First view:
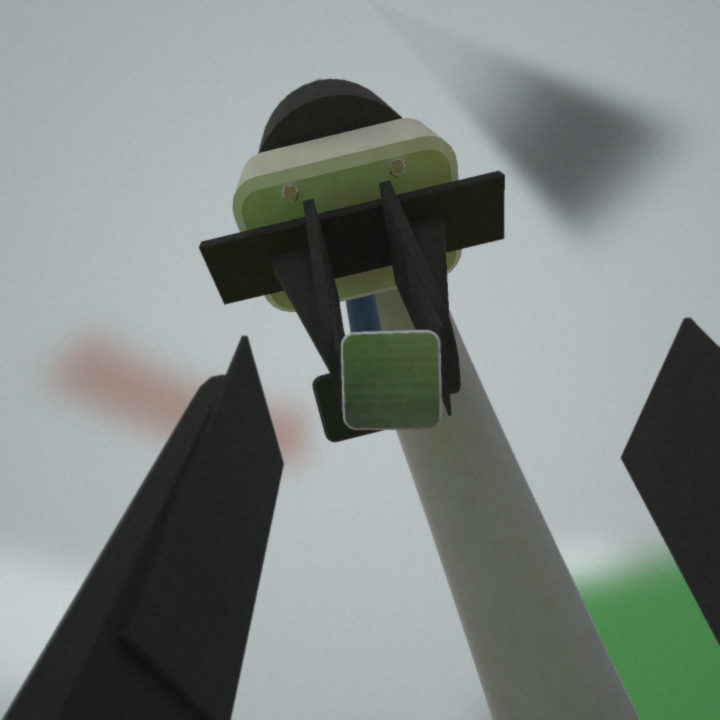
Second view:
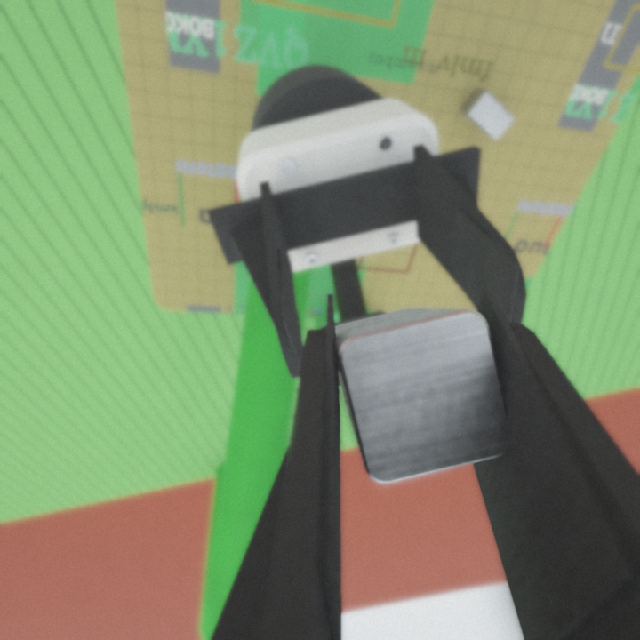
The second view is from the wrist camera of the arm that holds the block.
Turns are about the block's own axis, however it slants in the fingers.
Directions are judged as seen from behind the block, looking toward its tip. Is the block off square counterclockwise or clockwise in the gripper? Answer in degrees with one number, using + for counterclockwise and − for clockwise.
+11

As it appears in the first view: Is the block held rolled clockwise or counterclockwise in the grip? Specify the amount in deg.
Clockwise, 11°

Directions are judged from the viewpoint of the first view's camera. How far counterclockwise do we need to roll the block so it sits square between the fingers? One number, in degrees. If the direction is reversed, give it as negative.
+11

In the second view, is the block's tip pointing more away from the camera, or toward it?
Away

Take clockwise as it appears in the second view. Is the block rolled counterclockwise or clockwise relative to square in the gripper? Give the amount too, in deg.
Counterclockwise, 11°

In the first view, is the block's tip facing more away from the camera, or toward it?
Toward
